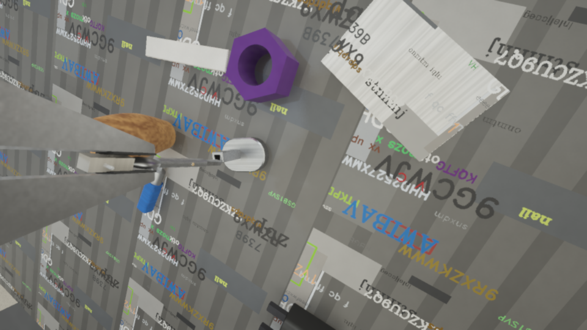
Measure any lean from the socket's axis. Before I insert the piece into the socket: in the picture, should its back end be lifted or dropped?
Dropped
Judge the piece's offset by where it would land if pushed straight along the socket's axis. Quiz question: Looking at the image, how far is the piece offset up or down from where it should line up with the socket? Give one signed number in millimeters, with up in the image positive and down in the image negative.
-4 mm
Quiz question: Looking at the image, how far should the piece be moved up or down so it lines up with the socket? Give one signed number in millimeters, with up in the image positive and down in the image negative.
+4 mm
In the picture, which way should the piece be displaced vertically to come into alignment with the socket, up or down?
Up
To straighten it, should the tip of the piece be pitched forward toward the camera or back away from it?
The tip should be pitched forward toward the camera.
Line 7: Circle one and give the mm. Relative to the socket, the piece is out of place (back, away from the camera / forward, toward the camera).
Forward, toward the camera, 2 mm
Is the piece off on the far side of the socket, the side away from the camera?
No
